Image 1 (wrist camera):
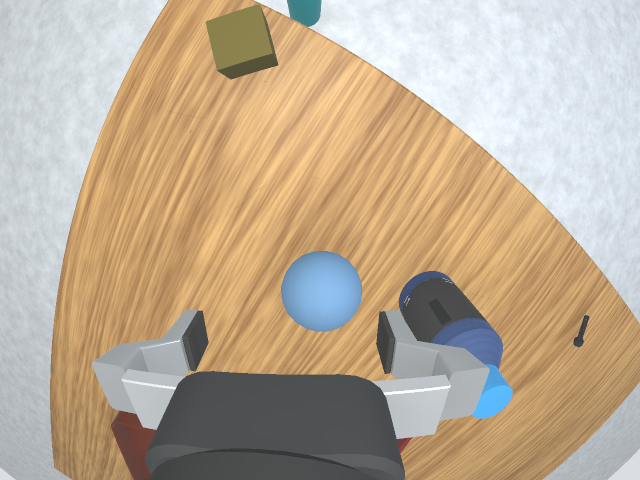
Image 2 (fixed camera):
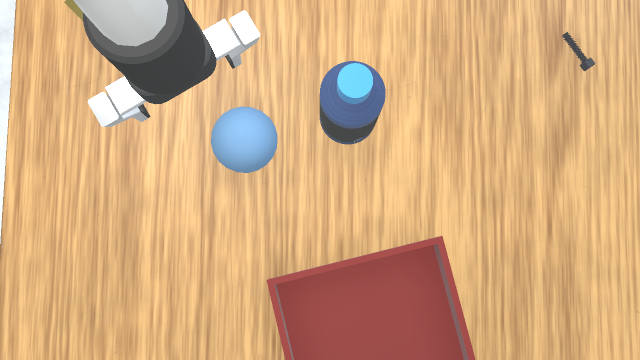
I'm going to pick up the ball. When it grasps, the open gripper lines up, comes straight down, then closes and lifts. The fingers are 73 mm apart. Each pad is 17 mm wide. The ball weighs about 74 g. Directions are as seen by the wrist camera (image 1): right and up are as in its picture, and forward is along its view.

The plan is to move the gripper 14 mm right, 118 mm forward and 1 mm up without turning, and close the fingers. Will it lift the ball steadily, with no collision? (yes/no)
yes

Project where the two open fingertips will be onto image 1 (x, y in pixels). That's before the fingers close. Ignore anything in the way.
[275, 286] and [369, 286]
